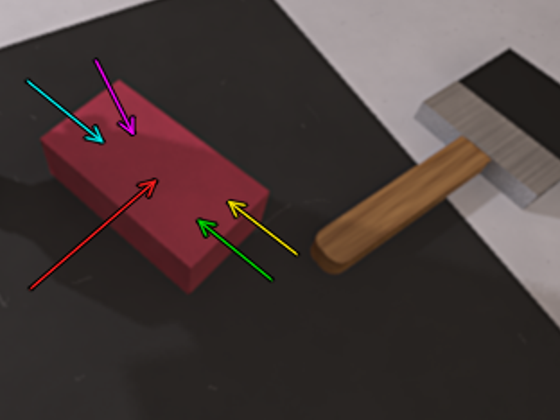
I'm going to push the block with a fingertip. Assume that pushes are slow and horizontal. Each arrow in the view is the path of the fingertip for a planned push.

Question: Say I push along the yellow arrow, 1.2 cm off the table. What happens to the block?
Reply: It slides, and turns counterclockwise by about 5° (seen from above).
